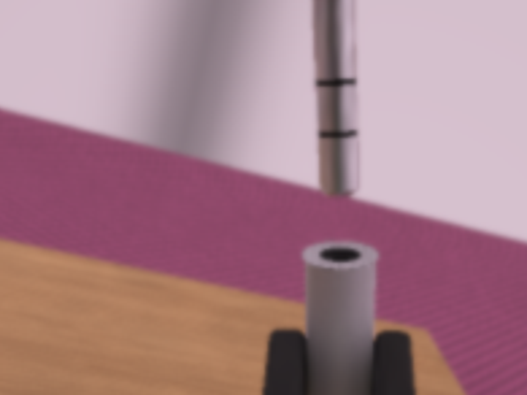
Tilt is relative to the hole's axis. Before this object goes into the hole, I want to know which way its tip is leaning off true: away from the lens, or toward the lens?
Toward the lens
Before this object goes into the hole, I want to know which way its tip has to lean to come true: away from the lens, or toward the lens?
Away from the lens
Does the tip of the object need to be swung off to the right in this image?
No.
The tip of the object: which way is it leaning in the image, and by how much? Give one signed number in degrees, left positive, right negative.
-2°
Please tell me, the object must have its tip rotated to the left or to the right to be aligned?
To the left.
